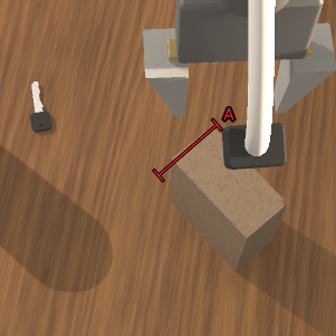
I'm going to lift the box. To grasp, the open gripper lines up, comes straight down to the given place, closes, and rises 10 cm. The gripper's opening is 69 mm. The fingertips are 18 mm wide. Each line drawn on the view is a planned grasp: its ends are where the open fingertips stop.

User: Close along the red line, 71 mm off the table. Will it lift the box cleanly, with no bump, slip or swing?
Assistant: Yes.
